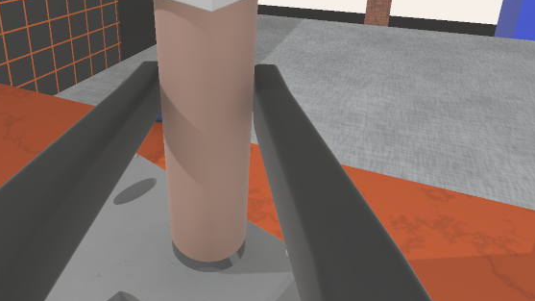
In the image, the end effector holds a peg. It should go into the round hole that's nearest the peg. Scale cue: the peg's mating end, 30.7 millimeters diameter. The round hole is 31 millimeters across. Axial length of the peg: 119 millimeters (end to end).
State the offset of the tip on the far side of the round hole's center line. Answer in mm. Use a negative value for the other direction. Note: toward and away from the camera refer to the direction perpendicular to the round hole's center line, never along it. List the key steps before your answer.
Tip at (208, 230), round hole at (208, 241)
Gap along the axis ≈ 7.8 mm
Pushed straight in, it lands at (208, 245)
Its miss has a component of 4.2 px toward the camera
Scale that way ≈ 1.85 px/mm
Offset = 4.2 / 1.85 = 2.3 mm
Answer: -2.3
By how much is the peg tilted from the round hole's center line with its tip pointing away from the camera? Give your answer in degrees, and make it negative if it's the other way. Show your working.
If it were straight, the peg would be seen about 47° from end-on
It's seen about 39° from end-on
Its back end leans 47 - 39 = 8° toward the camera, so its tip points away from the camera
Answer: +8
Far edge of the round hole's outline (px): (208, 215)
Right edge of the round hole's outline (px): (245, 241)
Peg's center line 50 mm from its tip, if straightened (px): (208, 121)
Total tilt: 8 deg
